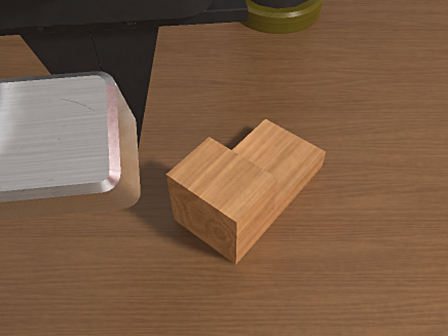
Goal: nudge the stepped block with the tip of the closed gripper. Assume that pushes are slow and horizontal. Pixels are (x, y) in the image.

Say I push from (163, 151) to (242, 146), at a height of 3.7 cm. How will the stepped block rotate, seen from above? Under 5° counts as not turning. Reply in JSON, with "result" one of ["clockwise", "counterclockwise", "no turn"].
{"result": "clockwise"}
